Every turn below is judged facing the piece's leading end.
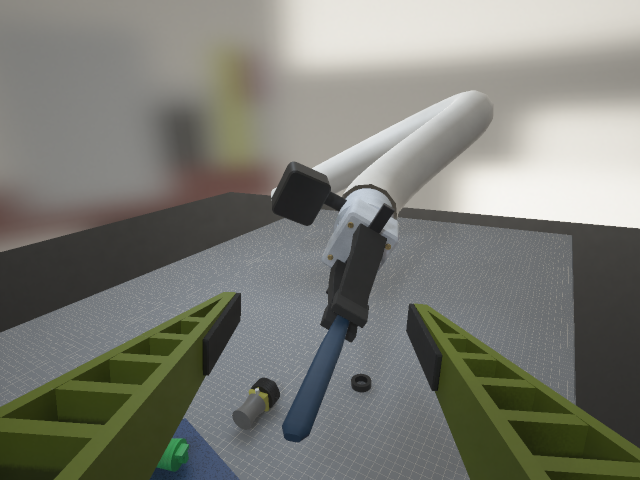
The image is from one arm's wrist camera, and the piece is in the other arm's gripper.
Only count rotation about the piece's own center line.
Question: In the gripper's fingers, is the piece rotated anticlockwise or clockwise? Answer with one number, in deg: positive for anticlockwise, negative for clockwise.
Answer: 32
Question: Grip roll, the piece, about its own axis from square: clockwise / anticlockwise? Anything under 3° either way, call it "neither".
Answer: Anticlockwise
